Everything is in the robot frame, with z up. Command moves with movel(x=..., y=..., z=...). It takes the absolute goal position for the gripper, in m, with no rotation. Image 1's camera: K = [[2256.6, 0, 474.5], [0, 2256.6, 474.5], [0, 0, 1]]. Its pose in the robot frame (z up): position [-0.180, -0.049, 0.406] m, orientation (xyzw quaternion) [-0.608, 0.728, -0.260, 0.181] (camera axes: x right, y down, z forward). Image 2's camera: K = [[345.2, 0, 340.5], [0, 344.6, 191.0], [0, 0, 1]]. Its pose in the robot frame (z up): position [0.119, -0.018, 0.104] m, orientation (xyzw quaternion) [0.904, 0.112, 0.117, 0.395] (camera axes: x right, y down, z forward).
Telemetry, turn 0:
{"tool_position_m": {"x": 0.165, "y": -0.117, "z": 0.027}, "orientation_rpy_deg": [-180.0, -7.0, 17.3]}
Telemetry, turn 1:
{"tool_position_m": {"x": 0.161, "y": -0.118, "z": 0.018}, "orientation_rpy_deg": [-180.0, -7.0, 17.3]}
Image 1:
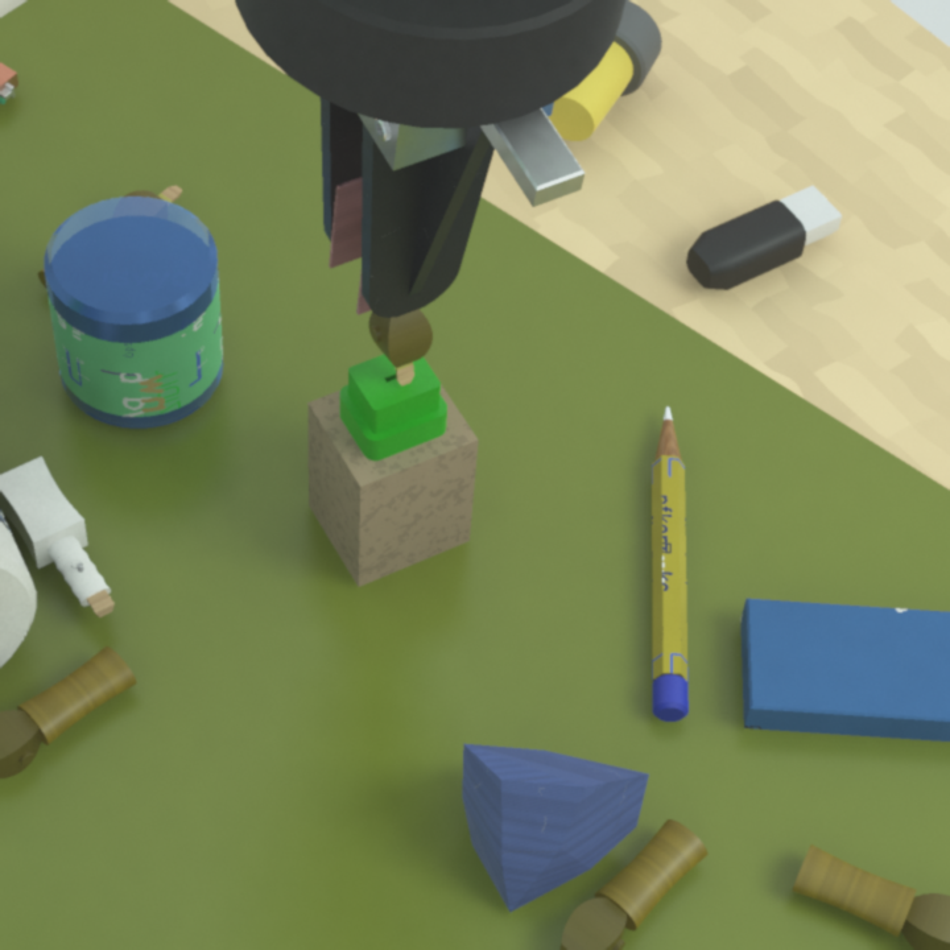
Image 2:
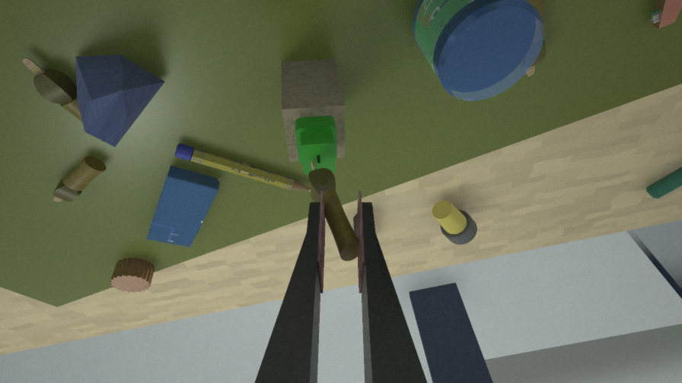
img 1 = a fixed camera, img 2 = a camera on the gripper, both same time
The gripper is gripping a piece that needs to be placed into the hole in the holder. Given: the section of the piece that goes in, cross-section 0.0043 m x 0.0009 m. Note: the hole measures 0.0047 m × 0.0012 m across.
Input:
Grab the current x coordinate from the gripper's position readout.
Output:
0.161
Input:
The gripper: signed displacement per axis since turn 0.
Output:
{"x": -0.004, "y": -0.001, "z": -0.009}
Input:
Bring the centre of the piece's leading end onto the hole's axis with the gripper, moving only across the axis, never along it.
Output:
movel(x=0.164, y=-0.116, z=0.018)
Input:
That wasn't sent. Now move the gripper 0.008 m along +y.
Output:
movel(x=0.161, y=-0.110, z=0.018)
